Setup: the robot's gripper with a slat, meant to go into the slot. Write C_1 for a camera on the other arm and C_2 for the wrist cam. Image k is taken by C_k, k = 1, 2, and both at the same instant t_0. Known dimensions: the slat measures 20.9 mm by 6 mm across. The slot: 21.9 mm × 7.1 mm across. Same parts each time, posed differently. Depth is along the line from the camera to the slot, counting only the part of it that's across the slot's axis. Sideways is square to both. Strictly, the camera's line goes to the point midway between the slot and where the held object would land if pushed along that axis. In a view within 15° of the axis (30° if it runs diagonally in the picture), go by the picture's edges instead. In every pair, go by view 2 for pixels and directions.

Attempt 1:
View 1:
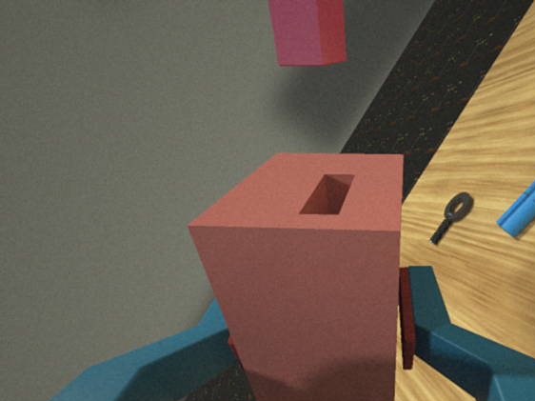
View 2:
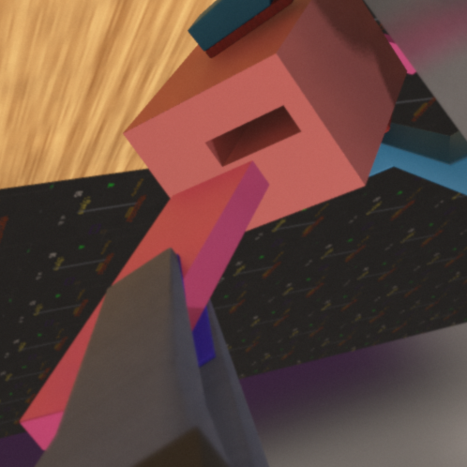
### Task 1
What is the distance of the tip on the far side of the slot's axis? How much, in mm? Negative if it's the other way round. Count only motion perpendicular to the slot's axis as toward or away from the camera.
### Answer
0.0

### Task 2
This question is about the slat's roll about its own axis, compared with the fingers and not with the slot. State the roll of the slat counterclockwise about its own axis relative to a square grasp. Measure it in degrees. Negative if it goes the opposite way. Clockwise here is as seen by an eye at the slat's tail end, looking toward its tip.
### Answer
0.0

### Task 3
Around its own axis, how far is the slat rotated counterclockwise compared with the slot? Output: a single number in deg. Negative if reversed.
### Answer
0.0

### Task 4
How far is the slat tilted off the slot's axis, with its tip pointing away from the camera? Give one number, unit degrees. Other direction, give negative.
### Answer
0.0
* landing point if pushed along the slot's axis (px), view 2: (251, 137)

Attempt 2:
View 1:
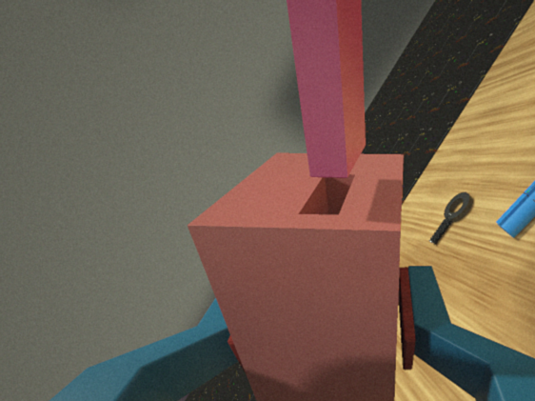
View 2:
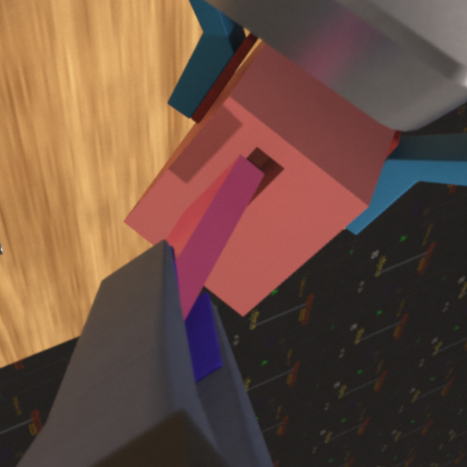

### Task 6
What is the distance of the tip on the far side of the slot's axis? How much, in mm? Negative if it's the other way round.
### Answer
-2.0

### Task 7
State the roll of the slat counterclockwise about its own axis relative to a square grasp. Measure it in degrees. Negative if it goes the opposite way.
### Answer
18.1

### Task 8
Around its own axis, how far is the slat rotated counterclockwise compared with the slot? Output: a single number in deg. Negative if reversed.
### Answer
-1.6

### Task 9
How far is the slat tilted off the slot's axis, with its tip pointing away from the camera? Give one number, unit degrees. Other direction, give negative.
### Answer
0.0
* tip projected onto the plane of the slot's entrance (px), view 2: (233, 175)

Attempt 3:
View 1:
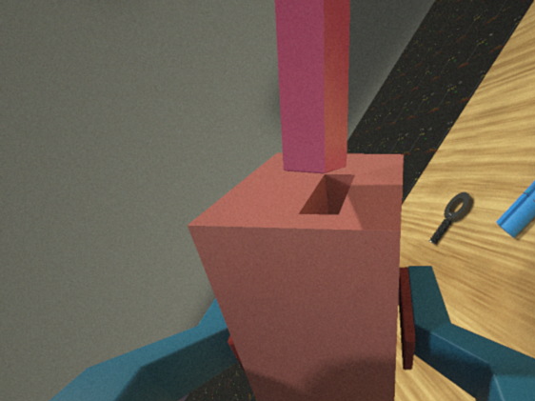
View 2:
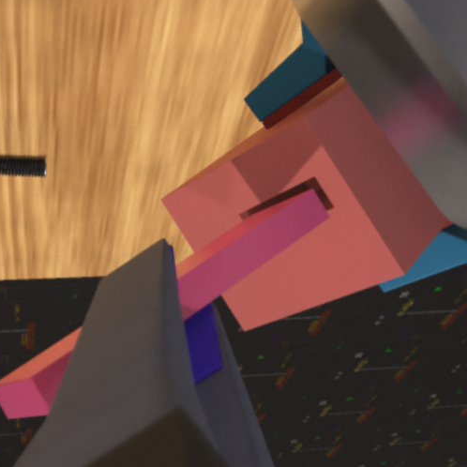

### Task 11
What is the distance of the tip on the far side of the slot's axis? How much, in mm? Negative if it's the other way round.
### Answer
-5.4

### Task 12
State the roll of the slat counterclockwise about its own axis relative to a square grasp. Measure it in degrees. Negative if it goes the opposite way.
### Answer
10.3

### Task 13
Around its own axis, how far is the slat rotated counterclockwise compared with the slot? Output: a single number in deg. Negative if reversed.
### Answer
0.3

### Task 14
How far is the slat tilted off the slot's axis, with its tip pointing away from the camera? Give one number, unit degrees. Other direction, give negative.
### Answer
-12.7
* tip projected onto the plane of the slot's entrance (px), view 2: (304, 202)

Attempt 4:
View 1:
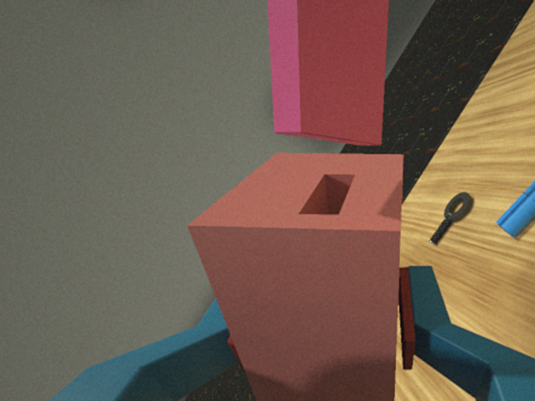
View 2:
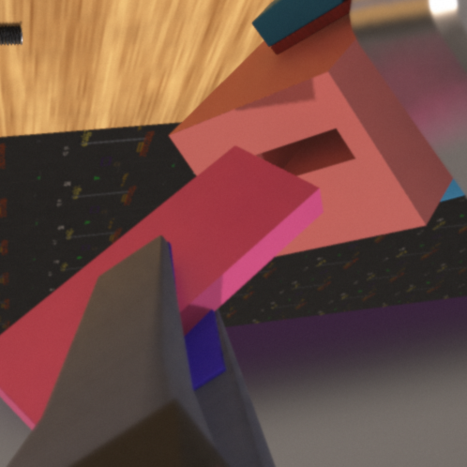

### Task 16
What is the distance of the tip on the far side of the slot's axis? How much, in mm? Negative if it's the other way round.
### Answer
-2.0

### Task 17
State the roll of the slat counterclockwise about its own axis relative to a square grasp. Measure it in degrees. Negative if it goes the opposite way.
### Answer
-30.4

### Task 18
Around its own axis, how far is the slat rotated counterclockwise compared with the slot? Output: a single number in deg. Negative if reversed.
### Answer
-31.4

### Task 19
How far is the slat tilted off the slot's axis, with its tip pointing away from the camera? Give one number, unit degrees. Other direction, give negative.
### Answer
-14.0
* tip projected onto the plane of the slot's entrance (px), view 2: (301, 148)
